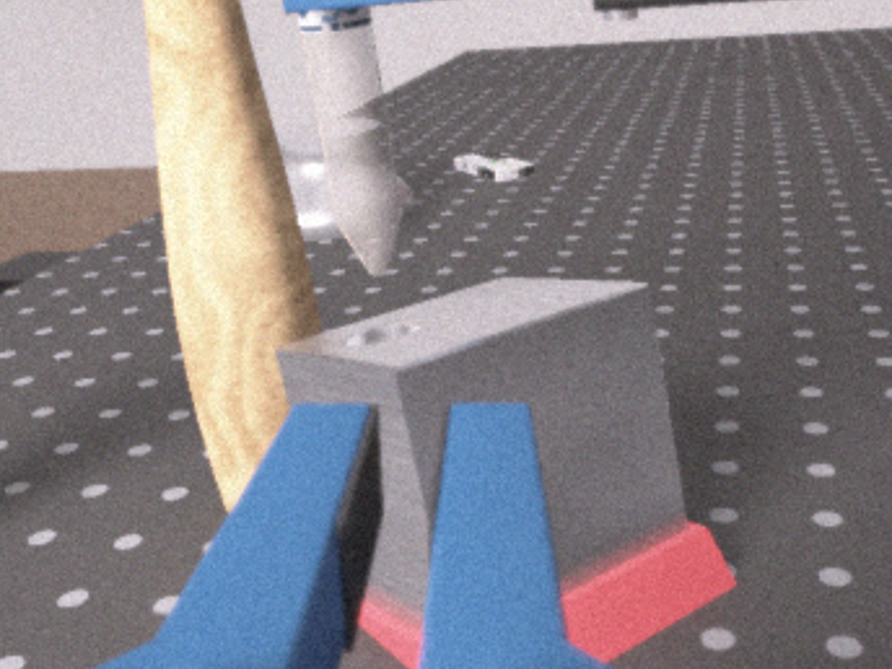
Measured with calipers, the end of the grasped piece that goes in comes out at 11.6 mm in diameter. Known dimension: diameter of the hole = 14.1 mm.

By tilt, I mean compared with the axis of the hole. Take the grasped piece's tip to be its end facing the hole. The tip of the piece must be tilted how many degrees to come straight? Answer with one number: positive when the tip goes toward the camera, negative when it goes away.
+11°

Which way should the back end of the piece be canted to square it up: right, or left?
It should be canted left.

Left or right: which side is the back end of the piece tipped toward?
Right

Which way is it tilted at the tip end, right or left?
left

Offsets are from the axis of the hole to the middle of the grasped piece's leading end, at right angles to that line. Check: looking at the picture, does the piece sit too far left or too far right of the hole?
Too far right
